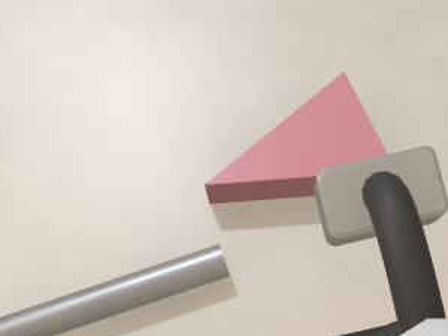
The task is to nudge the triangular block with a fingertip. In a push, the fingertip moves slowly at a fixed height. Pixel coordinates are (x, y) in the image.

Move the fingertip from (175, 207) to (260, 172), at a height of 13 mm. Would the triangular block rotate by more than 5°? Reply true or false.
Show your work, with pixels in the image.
In the image, it goes mostly right.
The center of mass is at (315, 151).
The push's line passes through the center of mass.
Pushing right, through the center of mass, slides it with almost no turn.
Answer: false
